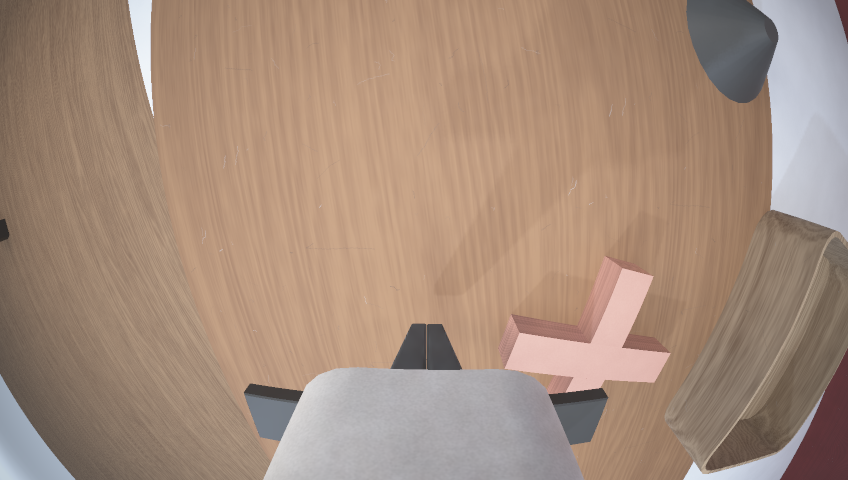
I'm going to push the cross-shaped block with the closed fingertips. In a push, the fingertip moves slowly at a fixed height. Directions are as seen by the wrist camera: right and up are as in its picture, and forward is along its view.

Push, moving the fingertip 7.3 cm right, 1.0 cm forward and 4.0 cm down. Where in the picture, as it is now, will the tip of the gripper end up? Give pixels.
(561, 388)

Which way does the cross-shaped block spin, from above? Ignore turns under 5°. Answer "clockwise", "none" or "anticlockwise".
anticlockwise

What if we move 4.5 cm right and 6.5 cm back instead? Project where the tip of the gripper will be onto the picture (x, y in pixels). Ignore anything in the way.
(582, 375)

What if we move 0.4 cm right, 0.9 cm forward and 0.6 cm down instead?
(433, 334)

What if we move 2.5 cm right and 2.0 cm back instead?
(488, 338)
